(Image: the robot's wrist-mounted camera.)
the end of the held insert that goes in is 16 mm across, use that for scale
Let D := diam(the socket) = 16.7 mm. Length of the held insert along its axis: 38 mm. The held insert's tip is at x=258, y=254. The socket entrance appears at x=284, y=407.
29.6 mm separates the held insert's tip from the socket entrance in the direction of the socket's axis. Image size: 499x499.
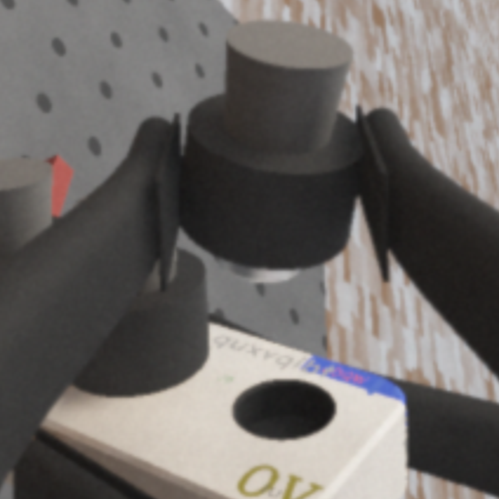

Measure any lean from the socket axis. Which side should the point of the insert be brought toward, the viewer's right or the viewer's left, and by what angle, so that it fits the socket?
The viewer's right, 10°
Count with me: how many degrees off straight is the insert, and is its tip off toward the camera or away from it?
9 degrees, away from the camera.
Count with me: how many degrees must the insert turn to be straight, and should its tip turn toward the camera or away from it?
9 degrees, toward the camera.
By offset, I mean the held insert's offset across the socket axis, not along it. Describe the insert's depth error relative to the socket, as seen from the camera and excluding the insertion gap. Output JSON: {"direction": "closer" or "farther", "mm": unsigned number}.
{"direction": "closer", "mm": 3.1}
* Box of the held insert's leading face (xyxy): [212, 229, 303, 282]
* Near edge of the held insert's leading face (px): x=257, y=282
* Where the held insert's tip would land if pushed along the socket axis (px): x=265, y=419
